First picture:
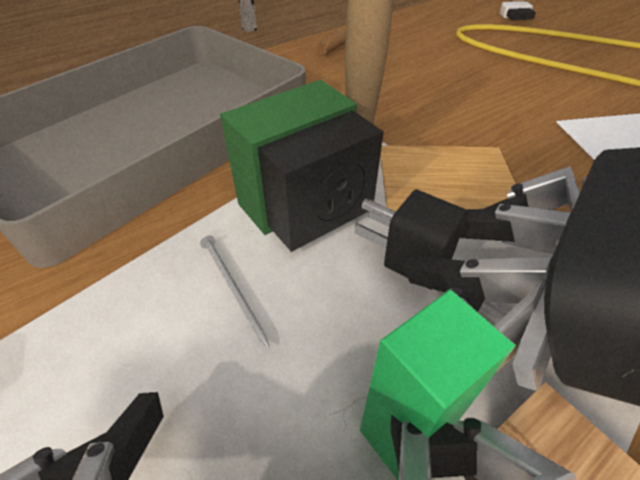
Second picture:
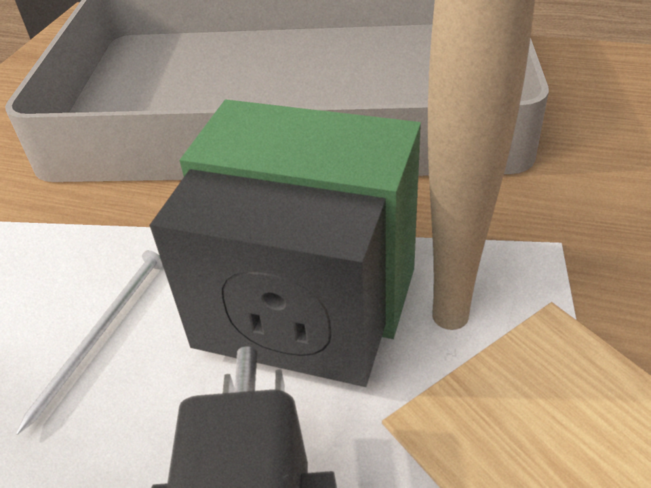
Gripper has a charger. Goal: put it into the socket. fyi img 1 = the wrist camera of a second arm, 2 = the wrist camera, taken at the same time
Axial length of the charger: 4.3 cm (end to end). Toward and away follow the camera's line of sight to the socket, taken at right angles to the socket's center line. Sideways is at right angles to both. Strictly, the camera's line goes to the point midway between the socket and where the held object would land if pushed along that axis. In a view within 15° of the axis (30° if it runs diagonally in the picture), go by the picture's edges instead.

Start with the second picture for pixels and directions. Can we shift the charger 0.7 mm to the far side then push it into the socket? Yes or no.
No. Tilt the charger's back end 17 degrees left and 8 degrees to the far side, pivoting on its tip. Then make that move, and slide it straight in.
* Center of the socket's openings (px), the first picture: (340, 193)
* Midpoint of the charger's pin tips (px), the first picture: (363, 212)
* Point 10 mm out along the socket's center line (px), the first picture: (353, 204)
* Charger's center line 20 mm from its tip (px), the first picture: (401, 229)
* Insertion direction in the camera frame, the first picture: [-0.58, -0.60, 0.54]
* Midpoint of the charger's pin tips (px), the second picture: (251, 366)
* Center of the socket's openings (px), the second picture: (276, 316)
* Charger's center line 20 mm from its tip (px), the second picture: (247, 439)
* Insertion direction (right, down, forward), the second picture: [0.29, -0.68, 0.68]
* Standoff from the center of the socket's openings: 17.0 mm
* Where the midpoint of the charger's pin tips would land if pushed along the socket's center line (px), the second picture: (275, 314)
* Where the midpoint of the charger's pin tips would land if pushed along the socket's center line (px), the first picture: (340, 192)
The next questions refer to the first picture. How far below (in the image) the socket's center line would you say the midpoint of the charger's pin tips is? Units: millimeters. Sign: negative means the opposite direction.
-0.4
